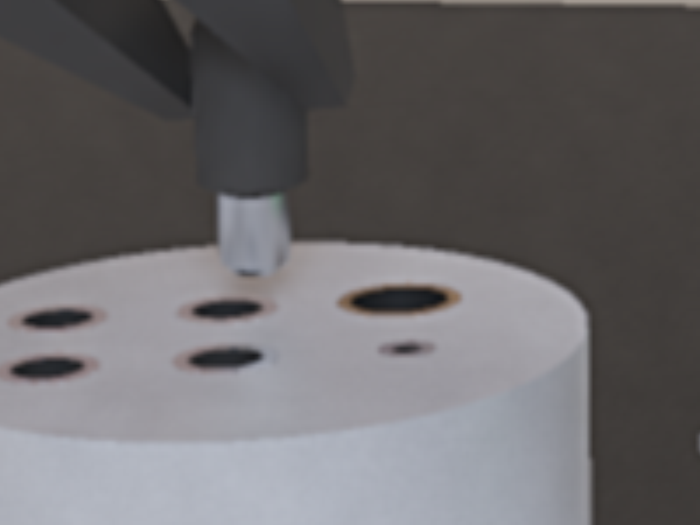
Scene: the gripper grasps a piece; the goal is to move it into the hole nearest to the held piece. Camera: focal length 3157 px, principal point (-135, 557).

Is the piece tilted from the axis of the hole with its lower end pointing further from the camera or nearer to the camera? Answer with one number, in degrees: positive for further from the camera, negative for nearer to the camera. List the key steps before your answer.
If it were straight, the piece would be seen about 75° from end-on
It's seen about 70° from end-on
Its tail end leans 75 - 70 = 5° nearer to the camera, so its lower end points further from the camera
Answer: 5
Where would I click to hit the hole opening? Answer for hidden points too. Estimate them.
(227, 309)
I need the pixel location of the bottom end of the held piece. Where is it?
(255, 268)
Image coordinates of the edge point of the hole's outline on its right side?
(263, 307)
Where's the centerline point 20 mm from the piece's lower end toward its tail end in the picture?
(251, 137)
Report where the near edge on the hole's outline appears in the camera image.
(227, 319)
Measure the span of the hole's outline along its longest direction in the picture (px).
73
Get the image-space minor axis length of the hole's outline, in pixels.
20
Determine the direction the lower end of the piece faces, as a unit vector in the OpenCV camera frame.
[0.09, 0.91, 0.41]
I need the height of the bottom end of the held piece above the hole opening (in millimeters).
5.2
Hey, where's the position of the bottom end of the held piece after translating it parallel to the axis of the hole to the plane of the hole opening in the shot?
(257, 302)
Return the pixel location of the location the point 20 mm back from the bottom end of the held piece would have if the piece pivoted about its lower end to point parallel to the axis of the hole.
(249, 135)
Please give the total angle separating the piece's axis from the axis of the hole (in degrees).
4
